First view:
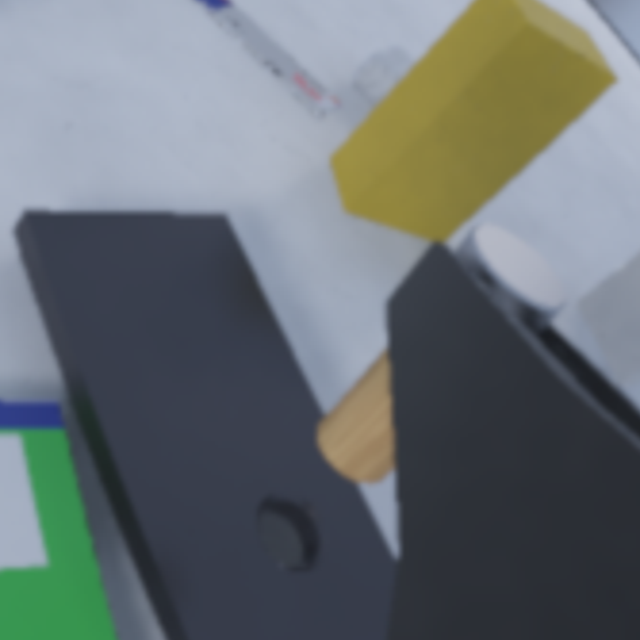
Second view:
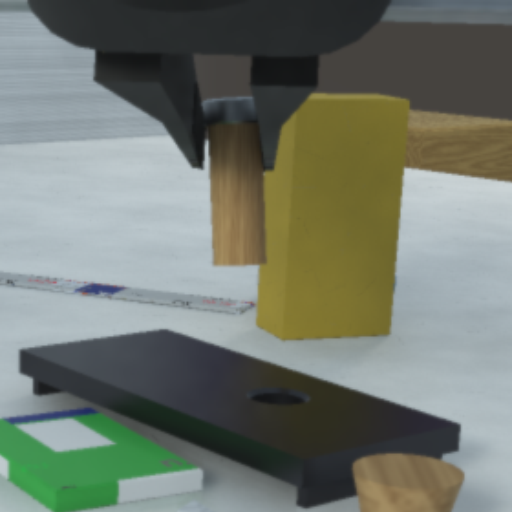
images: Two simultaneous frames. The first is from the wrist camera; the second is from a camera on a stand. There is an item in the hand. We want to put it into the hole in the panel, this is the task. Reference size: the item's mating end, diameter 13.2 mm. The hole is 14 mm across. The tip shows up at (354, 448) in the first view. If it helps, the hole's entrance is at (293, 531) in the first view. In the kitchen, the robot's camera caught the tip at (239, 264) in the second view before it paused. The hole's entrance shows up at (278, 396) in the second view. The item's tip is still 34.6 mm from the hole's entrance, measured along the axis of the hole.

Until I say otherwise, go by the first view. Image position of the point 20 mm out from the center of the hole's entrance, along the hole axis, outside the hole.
(359, 488)
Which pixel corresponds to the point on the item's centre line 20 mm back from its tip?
(432, 364)
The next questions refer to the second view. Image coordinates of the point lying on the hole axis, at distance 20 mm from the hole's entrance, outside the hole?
(282, 319)
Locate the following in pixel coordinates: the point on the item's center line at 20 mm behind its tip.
(236, 182)
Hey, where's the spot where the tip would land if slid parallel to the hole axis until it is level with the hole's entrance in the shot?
(232, 399)
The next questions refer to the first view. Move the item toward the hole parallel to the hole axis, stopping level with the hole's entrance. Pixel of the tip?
(235, 531)
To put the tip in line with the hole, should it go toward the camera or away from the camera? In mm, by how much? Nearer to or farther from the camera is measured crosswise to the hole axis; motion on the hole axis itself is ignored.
11.6 mm away
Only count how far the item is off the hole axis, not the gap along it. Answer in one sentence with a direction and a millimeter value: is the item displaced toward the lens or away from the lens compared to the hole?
It is displaced 11.6 mm toward the lens.
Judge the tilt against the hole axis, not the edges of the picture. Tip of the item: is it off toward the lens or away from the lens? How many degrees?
Toward the lens, 3°
